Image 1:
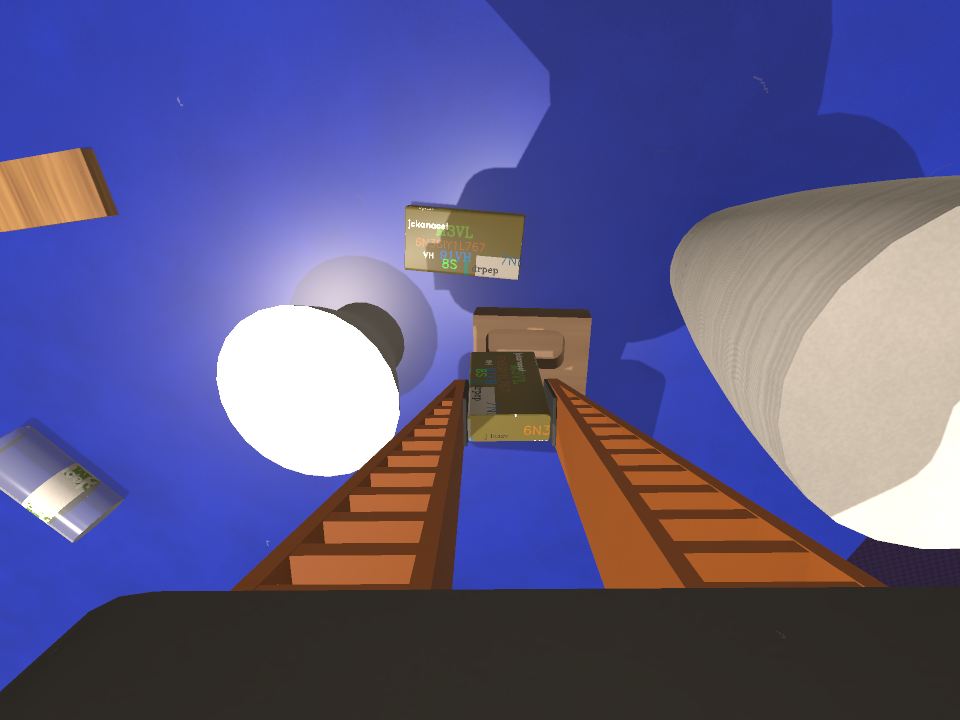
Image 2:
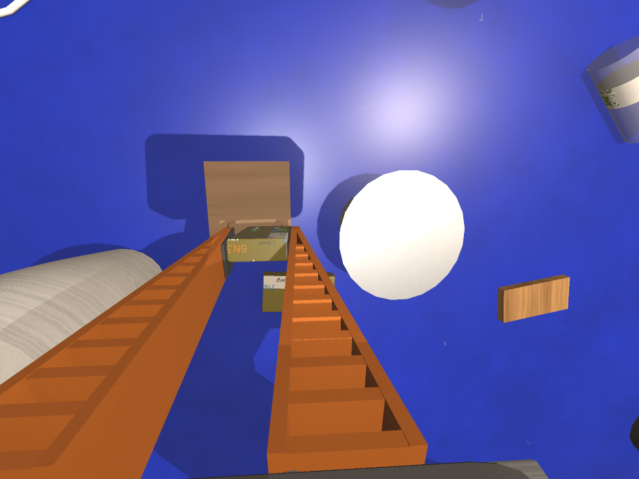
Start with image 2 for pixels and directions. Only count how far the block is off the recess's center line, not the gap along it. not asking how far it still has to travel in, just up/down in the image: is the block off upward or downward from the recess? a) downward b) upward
b
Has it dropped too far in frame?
No
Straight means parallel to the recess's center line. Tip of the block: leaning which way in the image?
Right
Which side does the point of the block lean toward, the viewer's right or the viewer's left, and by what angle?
The viewer's right, 6.4°
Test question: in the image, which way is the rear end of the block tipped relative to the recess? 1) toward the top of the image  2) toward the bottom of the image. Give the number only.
1
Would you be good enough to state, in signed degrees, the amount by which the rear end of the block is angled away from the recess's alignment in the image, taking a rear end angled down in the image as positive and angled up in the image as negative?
-3.2°
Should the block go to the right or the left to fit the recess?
It should go to the left.
